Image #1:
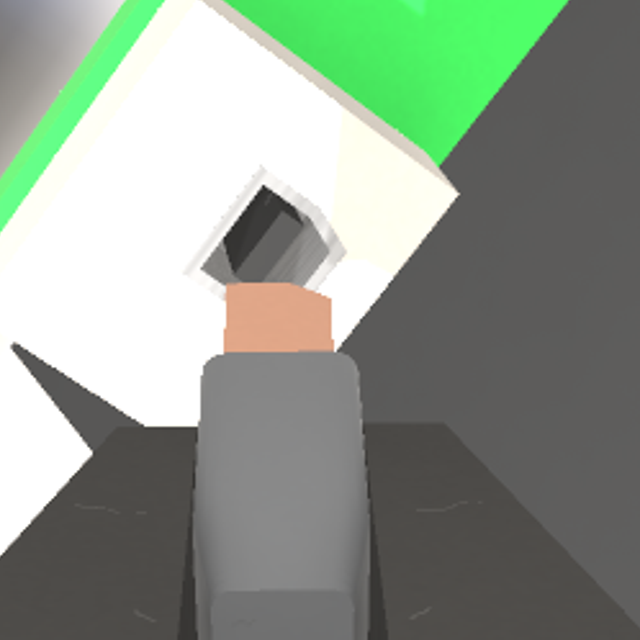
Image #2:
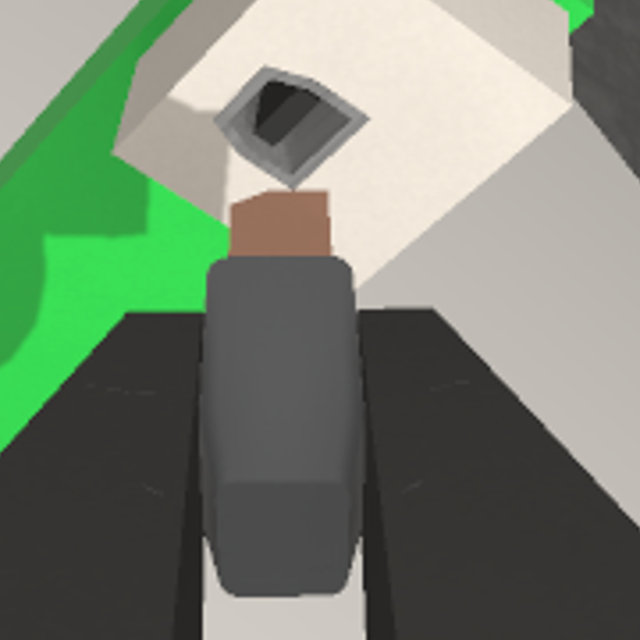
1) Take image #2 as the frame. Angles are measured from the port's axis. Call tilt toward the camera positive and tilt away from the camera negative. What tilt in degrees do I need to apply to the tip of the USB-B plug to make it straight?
+12°
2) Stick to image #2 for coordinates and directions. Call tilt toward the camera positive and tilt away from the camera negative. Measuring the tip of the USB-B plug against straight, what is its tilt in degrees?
-12°
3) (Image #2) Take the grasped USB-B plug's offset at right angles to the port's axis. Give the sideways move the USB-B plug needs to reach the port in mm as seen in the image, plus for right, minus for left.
-0.9 mm
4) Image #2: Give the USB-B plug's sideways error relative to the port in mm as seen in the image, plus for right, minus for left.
+0.9 mm
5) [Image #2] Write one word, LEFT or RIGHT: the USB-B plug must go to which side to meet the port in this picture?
LEFT
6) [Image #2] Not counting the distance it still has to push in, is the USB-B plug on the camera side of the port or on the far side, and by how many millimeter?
On the camera side, 1.2 mm.
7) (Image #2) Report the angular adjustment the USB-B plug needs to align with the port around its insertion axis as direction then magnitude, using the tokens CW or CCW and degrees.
CW 39
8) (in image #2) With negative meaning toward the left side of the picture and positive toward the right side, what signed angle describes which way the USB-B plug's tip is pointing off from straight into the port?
-5°
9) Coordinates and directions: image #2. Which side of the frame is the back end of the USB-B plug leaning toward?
Right
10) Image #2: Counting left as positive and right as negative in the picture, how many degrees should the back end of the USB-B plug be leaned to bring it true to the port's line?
5°
